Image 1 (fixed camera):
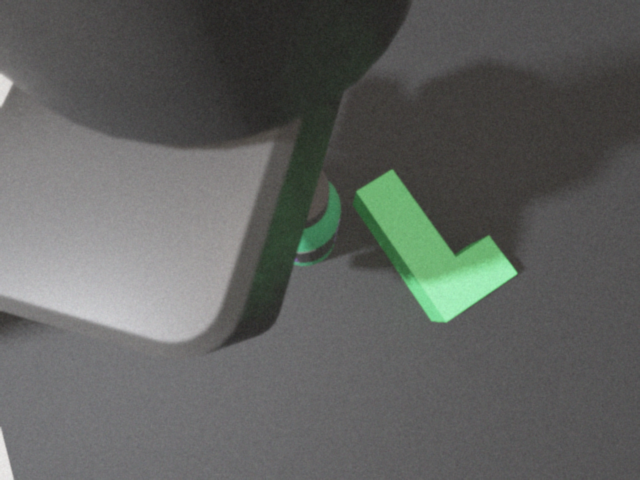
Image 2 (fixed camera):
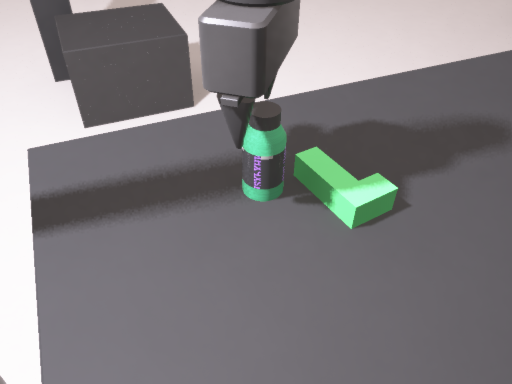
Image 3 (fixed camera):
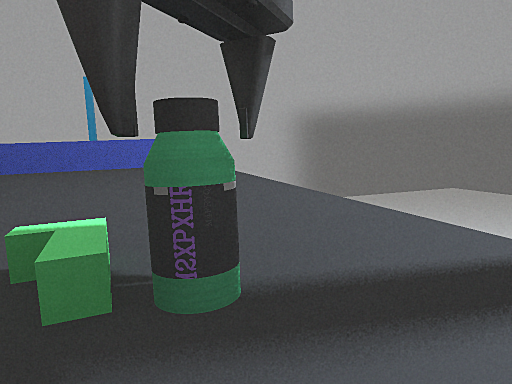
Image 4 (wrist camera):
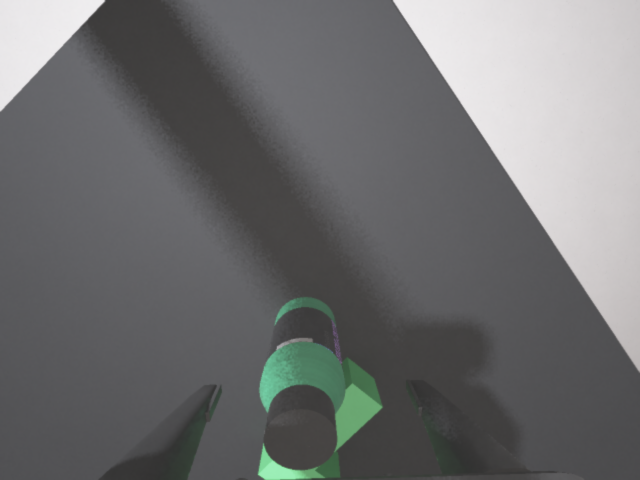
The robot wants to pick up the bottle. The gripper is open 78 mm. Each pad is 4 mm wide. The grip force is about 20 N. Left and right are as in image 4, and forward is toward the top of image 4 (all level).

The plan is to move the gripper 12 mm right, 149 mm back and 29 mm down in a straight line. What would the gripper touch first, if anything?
Nothing
